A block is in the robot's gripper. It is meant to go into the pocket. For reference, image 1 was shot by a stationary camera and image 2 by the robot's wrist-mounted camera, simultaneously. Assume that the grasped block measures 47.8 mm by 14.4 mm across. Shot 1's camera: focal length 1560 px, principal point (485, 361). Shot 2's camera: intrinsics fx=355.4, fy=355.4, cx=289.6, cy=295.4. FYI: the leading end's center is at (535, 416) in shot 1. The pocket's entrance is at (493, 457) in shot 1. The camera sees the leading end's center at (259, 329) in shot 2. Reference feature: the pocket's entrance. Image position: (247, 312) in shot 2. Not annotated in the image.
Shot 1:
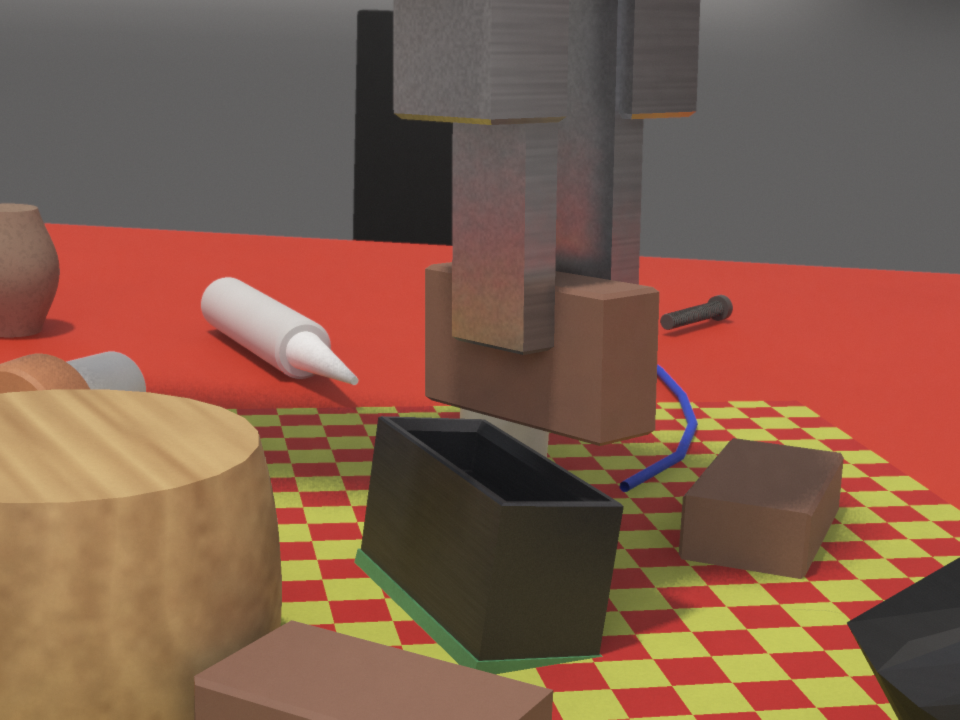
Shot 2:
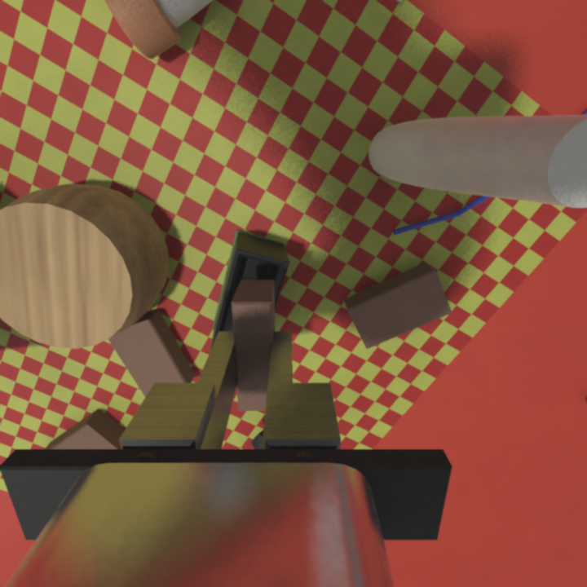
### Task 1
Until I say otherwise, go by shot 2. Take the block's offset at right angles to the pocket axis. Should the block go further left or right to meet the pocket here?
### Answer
left
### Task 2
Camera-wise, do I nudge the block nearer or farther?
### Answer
nearer
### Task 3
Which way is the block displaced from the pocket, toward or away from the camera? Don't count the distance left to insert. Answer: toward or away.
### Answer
away
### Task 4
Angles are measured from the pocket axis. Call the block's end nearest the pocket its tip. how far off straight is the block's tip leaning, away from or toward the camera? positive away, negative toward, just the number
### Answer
+4.4°
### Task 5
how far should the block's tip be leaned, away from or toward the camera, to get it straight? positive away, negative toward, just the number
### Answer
-4.4°
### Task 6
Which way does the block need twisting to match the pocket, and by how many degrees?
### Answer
Clockwise, 16.7°
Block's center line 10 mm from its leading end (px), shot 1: (536, 365)
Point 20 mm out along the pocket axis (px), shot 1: (508, 354)
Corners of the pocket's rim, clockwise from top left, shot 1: (400, 420), (477, 422), (597, 498), (511, 497)
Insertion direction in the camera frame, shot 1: [-0.14, 0.97, 0.19]
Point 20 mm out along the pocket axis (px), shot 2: (247, 334)
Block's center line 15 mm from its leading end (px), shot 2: (256, 345)
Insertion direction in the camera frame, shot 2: [-0.11, -0.42, 0.90]
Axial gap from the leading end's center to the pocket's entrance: 8.9 mm
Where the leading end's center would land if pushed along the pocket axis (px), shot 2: (258, 320)
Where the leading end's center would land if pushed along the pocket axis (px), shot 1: (528, 461)
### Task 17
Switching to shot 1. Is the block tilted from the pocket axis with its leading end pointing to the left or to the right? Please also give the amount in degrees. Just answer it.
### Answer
7.6° right
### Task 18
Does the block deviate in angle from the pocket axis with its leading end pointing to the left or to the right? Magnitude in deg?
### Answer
7.6° right
